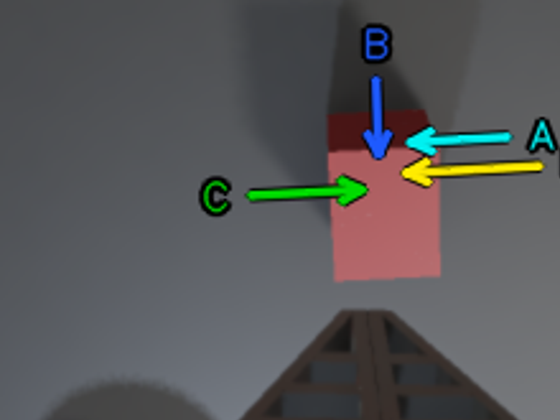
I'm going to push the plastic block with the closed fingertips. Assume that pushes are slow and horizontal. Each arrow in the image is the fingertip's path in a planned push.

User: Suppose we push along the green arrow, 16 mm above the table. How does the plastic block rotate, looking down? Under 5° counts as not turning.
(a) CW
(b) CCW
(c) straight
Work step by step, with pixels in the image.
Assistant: The push goes from (251, 195) to (362, 189).
In the image, it goes mostly right.
The center of mass is at (381, 192). Projected to the push's height, it's at (380, 188).
The push's line passes through the center of mass.
Pushing right, through the center of mass, slides it with almost no turn.
Answer: c
